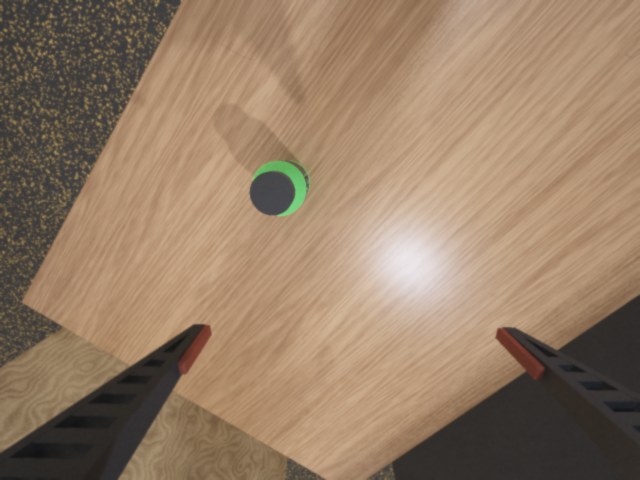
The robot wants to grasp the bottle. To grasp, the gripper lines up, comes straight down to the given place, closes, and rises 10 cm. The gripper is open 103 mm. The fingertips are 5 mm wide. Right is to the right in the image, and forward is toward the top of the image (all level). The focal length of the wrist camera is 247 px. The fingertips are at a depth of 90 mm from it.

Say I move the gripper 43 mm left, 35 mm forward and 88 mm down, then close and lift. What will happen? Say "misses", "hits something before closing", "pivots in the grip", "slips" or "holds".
holds

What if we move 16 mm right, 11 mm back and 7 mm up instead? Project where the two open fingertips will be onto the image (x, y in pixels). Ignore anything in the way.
(253, 367) and (549, 371)

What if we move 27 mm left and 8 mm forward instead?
(134, 309) and (423, 312)

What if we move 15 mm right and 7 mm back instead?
(252, 345) and (531, 348)

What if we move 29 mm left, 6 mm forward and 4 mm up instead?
(121, 322) and (419, 324)
